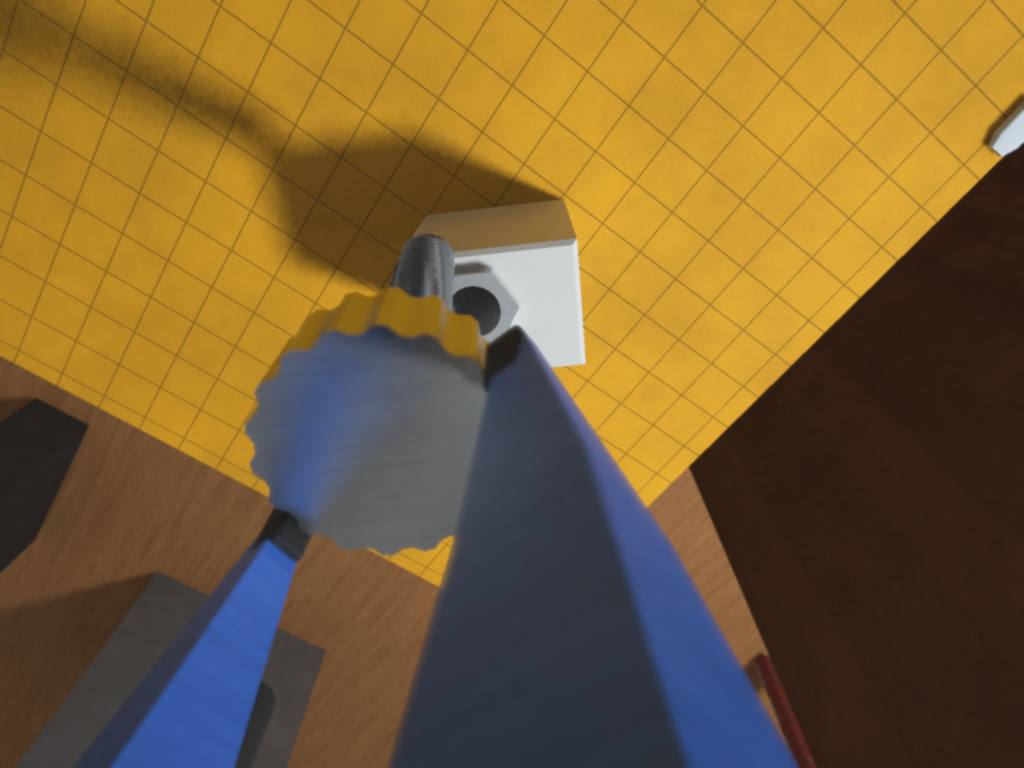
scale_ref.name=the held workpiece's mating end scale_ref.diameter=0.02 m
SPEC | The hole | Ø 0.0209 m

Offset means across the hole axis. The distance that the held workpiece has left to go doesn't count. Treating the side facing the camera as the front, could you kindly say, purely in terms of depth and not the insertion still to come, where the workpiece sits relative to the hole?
In front of it
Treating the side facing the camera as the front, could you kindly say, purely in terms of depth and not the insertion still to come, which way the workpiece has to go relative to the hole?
Toward the back
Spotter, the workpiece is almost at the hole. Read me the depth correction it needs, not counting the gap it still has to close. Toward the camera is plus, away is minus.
-15.2 mm
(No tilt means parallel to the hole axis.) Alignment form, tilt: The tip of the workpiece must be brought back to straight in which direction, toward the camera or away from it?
The tip must be brought back 2° toward the camera.
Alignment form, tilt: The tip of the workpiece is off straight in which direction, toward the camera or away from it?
The tip is off straight by 2° away from the camera.
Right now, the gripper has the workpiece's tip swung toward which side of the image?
Left
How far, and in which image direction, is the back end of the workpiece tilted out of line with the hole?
4° to the right
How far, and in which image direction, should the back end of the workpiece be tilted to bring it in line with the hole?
4° to the left
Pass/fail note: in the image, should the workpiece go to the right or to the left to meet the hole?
To the right
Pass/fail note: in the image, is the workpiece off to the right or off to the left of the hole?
Off to the left
